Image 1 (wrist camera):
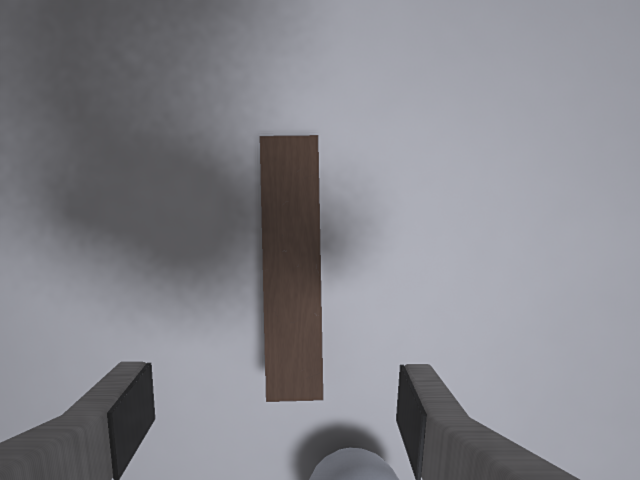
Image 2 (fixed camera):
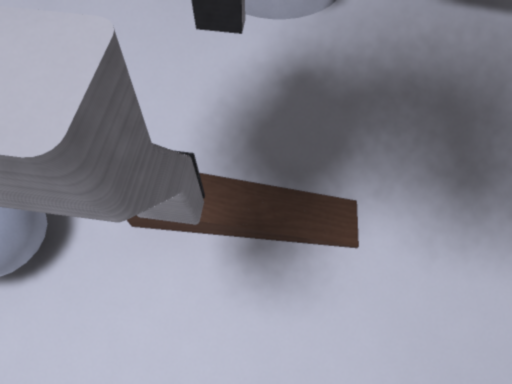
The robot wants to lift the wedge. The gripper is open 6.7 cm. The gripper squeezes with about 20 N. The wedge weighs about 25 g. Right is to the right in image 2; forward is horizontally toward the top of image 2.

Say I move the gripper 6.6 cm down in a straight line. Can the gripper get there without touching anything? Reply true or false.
true
